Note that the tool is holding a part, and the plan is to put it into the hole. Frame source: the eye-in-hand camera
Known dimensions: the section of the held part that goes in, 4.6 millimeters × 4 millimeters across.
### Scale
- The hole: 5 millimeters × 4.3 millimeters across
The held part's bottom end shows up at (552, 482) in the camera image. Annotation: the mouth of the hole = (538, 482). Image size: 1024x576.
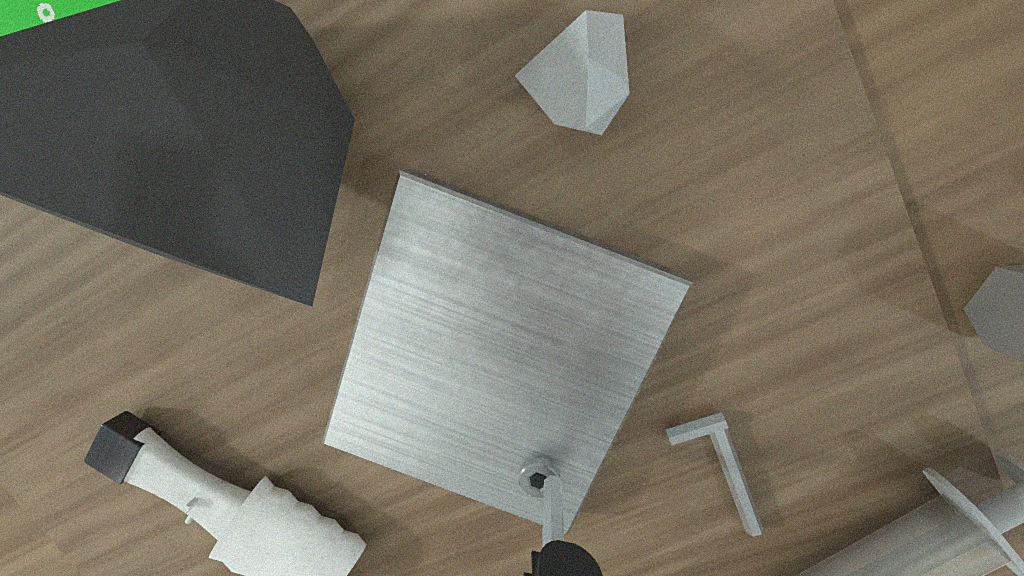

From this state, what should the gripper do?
Tilt the part's tail end 4° to the far side, pivoting on its tip. Turn it 2° clockwise, as seen from its tail end. Move the part 3.5 mm left and 2.2 mm to the far side. Then slide it straight in.
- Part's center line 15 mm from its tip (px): (553, 527)
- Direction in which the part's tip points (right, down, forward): [0.06, -0.19, 0.98]
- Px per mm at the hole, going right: 4.0
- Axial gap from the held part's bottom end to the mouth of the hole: 2.5 mm
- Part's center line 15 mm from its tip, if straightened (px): (551, 531)
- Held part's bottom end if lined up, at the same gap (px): (538, 489)
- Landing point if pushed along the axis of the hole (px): (553, 475)
